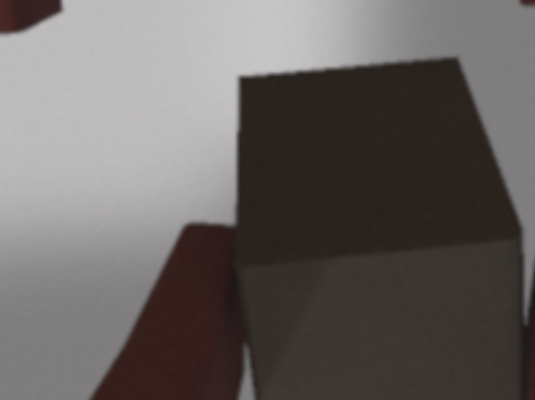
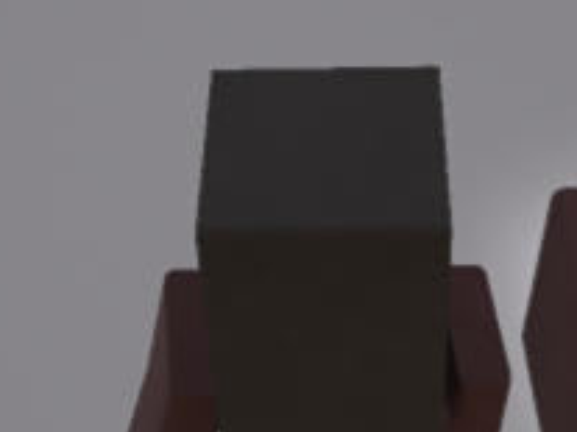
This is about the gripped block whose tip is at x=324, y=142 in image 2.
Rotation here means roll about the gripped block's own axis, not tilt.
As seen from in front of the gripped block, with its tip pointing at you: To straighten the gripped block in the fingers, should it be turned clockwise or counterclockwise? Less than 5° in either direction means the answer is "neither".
Counterclockwise
